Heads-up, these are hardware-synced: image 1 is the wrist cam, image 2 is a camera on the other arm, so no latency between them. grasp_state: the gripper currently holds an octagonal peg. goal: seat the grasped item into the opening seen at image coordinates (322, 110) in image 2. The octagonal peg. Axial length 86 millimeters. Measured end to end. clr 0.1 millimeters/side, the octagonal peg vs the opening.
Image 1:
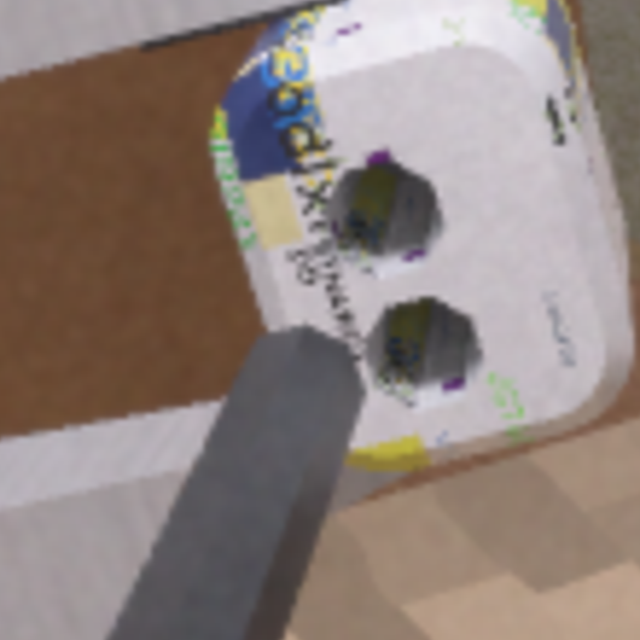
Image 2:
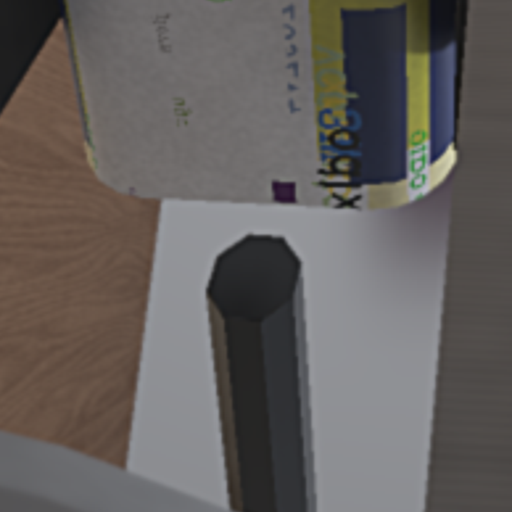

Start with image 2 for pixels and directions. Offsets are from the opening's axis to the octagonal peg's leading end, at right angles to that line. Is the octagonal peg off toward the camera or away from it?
toward
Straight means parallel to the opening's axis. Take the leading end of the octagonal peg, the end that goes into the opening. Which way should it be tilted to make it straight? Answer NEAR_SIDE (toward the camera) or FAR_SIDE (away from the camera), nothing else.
NEAR_SIDE
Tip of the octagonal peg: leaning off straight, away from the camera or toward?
Away
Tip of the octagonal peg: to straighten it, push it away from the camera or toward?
Toward
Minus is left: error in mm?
-8.2 mm
